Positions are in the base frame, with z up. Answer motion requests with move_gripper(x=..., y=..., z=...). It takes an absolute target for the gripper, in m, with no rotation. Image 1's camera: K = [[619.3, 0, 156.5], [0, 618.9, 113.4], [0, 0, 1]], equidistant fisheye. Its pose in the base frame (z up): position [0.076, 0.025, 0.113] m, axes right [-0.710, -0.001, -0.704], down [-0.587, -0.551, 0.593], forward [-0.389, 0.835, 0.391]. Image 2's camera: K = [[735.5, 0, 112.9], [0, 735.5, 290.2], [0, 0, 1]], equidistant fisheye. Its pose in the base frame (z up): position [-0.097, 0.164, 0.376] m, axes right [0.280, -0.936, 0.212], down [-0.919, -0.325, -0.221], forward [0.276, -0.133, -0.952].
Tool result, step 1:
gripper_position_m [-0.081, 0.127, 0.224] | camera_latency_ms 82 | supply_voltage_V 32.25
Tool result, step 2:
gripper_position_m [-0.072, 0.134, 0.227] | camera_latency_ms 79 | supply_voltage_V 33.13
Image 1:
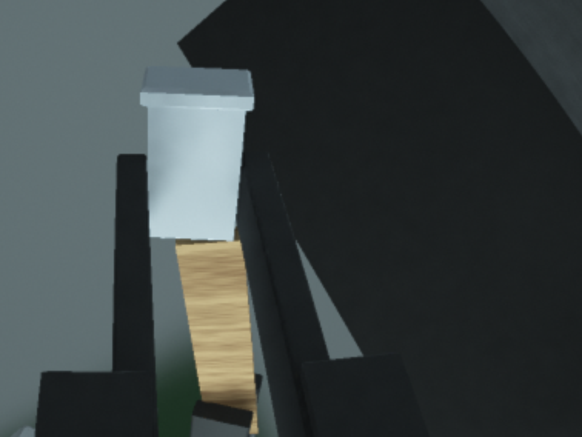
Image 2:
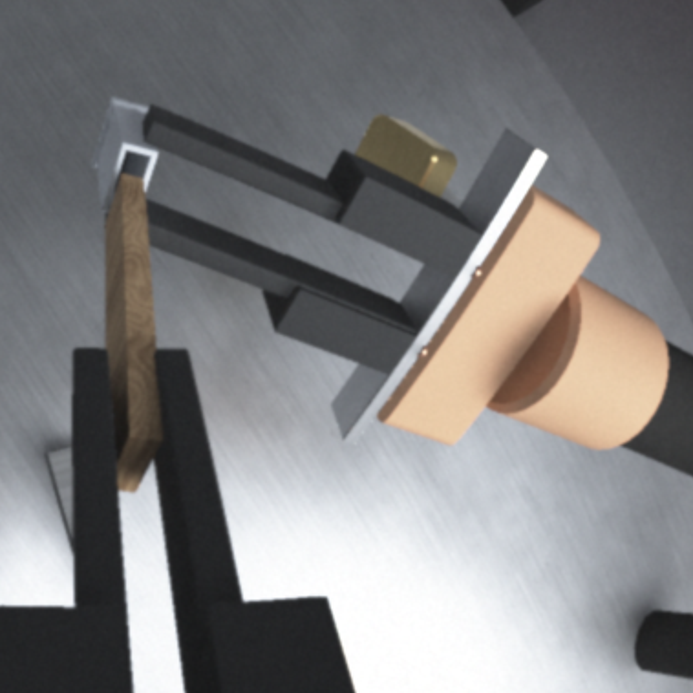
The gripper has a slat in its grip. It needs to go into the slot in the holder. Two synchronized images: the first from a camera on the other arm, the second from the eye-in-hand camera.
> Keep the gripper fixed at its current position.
move_gripper(x=-0.072, y=0.134, z=0.227)
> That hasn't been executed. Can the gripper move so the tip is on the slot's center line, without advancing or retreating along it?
move_gripper(x=-0.068, y=0.134, z=0.230)
